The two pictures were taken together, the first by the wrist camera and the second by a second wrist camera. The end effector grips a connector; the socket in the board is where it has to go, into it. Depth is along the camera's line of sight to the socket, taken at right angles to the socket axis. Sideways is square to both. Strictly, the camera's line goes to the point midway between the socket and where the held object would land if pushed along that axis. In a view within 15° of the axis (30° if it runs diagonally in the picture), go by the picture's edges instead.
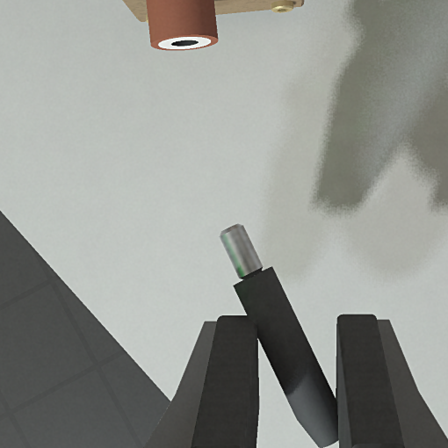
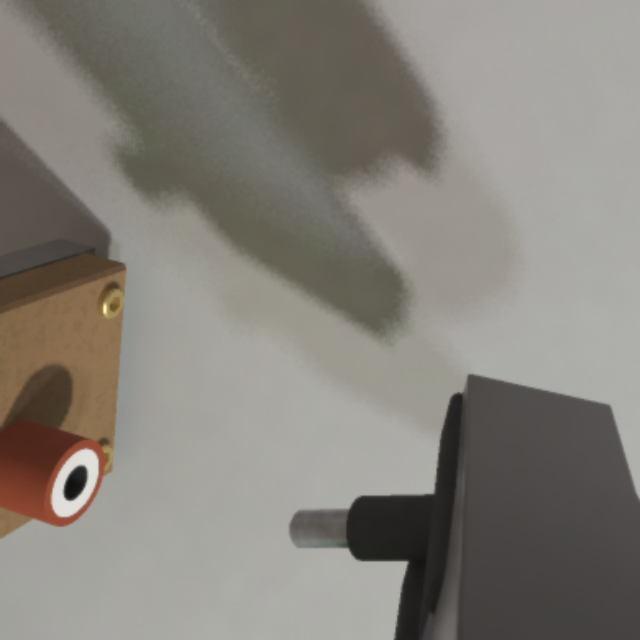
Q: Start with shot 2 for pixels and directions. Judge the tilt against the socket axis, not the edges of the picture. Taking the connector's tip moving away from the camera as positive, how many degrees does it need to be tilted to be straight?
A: -13°
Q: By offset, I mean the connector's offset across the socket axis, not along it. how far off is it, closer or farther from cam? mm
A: closer, 4.4 mm
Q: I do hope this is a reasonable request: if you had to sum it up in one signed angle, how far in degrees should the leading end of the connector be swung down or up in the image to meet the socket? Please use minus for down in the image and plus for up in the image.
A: +15°
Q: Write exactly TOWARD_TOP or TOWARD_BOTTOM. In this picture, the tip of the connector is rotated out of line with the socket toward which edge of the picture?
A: TOWARD_BOTTOM
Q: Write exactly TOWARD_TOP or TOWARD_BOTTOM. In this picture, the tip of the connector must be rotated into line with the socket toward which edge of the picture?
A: TOWARD_TOP
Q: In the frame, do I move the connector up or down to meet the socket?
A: down
